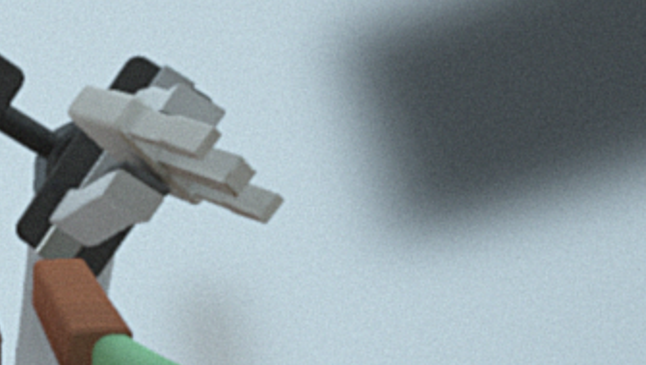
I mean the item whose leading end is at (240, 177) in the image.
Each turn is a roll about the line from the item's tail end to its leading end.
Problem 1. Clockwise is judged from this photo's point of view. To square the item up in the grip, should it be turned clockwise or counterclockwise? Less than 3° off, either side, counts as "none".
Counterclockwise
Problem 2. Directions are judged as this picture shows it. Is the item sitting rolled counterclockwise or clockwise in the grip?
Clockwise
